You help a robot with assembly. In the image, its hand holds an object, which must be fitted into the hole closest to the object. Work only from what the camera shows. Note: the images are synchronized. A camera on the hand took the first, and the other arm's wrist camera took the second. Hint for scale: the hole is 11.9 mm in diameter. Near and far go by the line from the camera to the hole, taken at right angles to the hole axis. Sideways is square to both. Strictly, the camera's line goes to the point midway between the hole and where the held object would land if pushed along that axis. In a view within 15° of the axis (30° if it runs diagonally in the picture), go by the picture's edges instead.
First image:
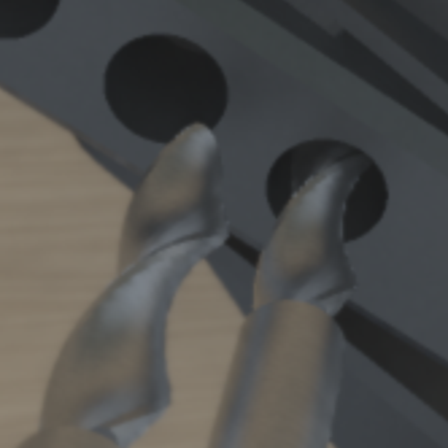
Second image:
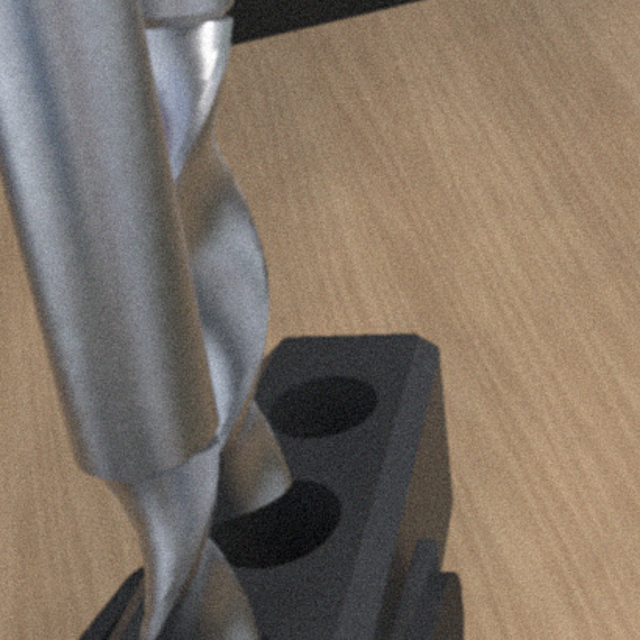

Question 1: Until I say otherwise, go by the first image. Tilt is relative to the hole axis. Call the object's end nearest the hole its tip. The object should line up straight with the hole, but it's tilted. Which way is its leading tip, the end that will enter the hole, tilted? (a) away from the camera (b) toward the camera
a
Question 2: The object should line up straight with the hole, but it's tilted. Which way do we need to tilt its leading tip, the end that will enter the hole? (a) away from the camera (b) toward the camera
b
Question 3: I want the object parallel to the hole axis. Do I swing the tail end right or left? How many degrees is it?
1° right
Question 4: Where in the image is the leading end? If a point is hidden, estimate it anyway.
(200, 166)
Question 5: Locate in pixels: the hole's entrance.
(165, 89)
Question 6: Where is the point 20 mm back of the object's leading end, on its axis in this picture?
(148, 294)
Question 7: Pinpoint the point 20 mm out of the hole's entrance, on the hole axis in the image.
(113, 207)
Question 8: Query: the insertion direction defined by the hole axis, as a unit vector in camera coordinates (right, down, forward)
[0.05, -0.38, 0.92]
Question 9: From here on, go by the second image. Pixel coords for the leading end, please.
(240, 499)
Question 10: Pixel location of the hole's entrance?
(276, 521)
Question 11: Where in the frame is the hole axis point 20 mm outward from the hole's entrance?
(243, 334)
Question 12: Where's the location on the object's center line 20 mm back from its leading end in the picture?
(208, 287)
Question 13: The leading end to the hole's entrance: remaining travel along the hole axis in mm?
7 mm
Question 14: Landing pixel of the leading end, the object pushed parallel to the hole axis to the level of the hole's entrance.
(253, 568)
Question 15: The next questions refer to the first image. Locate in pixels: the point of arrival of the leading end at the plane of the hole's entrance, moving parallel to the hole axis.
(215, 125)
